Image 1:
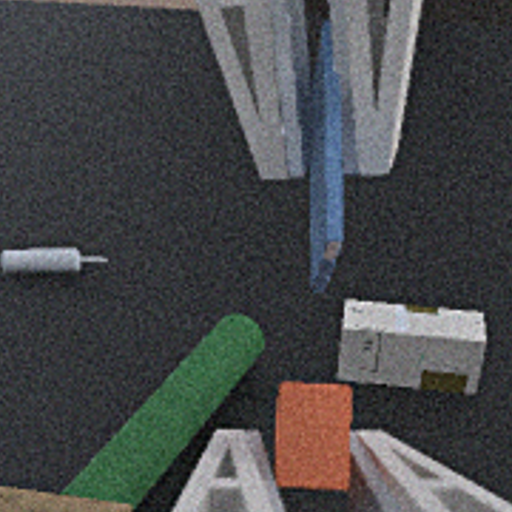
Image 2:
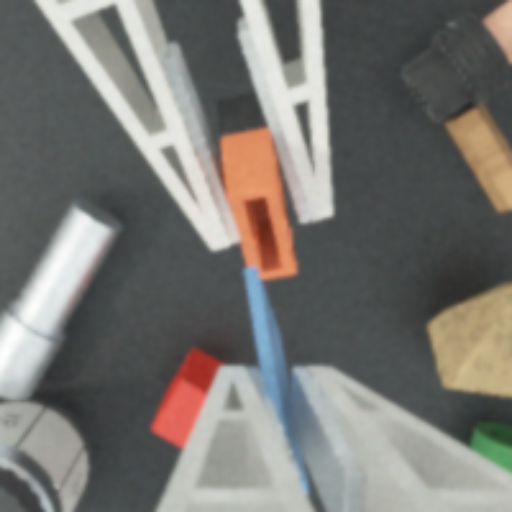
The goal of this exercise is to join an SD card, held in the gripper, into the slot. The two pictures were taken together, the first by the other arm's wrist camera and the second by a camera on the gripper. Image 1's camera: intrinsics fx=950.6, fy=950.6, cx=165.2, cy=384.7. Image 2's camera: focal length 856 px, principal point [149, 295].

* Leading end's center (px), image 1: [325, 269]
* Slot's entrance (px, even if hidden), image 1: [309, 403]
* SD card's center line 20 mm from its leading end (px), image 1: [324, 139]
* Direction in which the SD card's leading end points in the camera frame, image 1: [-0.02, 0.98, -0.19]
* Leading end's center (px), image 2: [262, 300]
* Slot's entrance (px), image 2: [264, 237]
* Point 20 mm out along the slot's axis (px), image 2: [276, 327]
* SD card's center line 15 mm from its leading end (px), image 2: [276, 376]
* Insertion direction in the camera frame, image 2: [-0.04, -0.86, 0.51]
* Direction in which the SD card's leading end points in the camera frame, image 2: [-0.08, -0.85, 0.52]
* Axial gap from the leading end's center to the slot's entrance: 18.4 mm
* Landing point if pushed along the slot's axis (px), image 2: [251, 216]
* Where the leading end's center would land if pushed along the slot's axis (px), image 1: [321, 394]
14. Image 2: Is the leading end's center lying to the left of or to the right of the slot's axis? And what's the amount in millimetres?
1.9 mm left
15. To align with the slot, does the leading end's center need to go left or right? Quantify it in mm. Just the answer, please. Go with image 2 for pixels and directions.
1.9 mm right
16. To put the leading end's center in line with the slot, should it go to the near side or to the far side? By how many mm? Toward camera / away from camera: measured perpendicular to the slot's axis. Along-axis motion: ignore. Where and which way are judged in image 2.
7.7 mm to the far side
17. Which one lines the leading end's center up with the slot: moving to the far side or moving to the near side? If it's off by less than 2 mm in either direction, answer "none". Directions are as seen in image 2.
Far side
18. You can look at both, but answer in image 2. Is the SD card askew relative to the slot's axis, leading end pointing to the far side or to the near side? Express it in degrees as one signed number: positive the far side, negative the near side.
0
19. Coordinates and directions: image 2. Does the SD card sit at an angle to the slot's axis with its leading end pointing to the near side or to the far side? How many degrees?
0 degrees
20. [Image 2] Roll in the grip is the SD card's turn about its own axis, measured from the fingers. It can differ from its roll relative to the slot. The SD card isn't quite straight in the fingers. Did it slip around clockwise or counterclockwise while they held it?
It slipped around counterclockwise, 17 degrees.
